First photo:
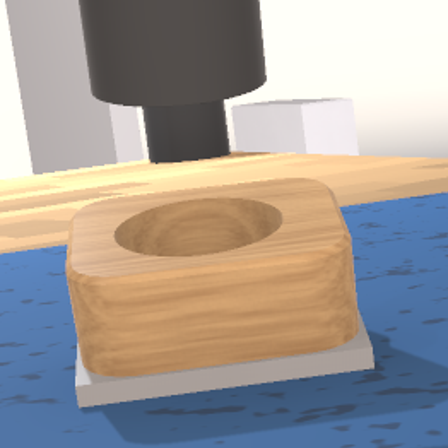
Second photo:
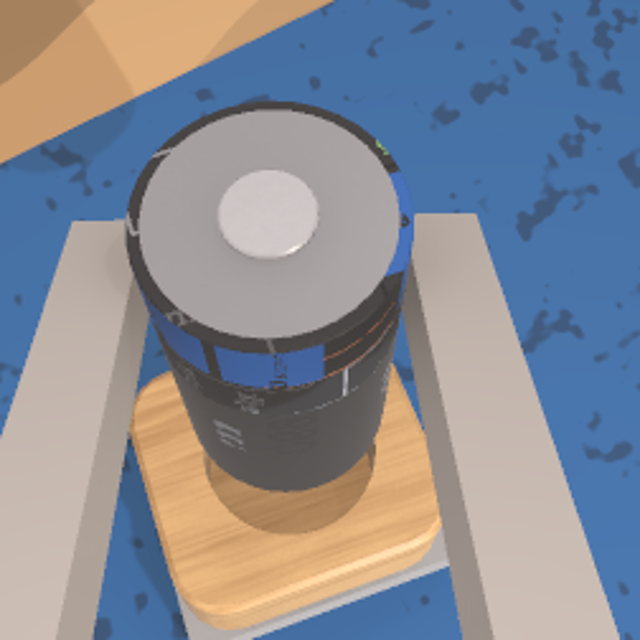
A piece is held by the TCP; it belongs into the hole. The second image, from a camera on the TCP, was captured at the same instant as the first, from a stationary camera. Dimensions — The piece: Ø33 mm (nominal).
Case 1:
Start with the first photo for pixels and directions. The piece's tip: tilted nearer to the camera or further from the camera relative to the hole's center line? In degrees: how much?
1° nearer
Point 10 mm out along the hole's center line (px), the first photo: x=192, y=177
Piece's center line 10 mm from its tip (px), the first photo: x=173, y=33
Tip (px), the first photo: x=179, y=86

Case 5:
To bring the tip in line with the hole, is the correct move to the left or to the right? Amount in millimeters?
0.0 mm

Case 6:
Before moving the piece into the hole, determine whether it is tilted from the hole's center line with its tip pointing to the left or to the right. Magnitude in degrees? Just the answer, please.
1° left
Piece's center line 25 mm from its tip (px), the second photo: x=280, y=338
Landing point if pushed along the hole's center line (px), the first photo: x=199, y=225

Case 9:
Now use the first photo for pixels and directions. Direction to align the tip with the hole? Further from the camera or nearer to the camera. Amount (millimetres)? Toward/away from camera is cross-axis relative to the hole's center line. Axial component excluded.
0.0 mm
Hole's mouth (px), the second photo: x=288, y=447
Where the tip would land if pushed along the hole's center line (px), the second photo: x=289, y=447
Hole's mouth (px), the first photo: x=199, y=225
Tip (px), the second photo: x=286, y=394

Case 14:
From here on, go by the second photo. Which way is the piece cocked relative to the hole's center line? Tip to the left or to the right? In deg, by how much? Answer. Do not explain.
1° right

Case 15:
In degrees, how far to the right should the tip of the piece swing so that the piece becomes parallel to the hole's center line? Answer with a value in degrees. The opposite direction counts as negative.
-1
